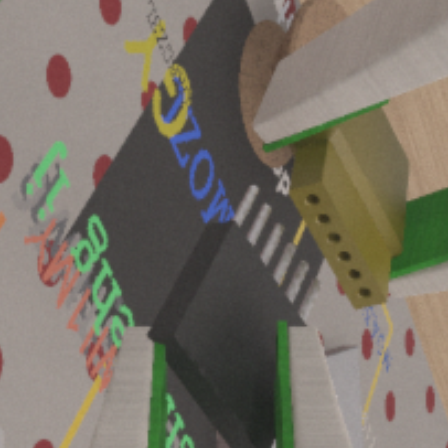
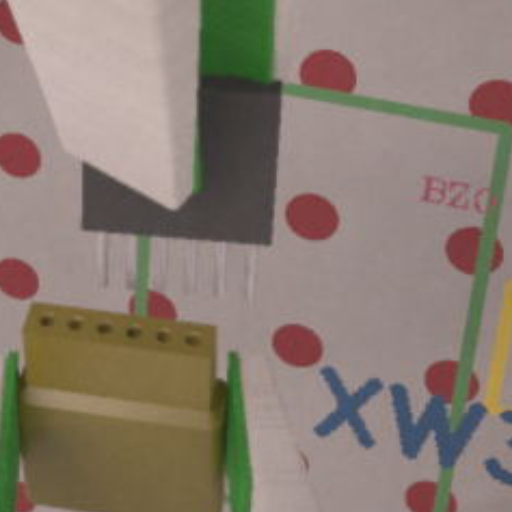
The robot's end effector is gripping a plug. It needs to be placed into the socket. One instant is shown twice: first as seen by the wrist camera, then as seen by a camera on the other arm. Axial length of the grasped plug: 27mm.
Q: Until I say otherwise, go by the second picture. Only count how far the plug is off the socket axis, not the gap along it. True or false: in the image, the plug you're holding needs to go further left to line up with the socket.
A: True
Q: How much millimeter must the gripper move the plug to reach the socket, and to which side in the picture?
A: 6.6 mm to the left
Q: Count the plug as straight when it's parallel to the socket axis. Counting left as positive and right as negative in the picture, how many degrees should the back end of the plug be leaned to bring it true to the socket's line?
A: 2.8°
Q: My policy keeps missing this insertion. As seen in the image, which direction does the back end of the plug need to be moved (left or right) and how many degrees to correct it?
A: Left, 2.8 degrees
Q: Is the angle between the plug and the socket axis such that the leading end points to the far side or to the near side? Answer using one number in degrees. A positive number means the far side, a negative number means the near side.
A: -13.8
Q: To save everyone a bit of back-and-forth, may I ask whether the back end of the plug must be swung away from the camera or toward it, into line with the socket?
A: Toward
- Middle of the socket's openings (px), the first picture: [338, 247]
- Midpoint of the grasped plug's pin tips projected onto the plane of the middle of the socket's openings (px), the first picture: [288, 225]
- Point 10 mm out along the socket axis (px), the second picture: [117, 267]
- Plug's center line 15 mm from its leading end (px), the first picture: [244, 321]
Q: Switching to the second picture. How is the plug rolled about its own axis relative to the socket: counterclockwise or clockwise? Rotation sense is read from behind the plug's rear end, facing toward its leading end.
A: Counterclockwise
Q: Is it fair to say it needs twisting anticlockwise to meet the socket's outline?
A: No
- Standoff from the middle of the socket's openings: 2.3 mm
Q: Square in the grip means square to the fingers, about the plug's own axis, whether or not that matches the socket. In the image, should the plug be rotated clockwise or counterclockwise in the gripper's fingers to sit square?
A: clockwise
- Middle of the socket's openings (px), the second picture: [119, 329]
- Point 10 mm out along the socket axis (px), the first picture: [331, 300]
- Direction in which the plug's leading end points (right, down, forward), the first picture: [0.38, -0.56, 0.74]
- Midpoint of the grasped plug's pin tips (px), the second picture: [174, 291]
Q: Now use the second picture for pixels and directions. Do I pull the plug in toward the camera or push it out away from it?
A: Pull it in toward the camera, 3.7 mm.
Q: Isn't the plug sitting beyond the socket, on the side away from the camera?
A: Yes
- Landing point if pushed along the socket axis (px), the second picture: [174, 304]
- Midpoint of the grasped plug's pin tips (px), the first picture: [286, 236]
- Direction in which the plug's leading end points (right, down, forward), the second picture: [-0.02, 0.94, 0.34]
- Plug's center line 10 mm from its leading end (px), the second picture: [178, 216]
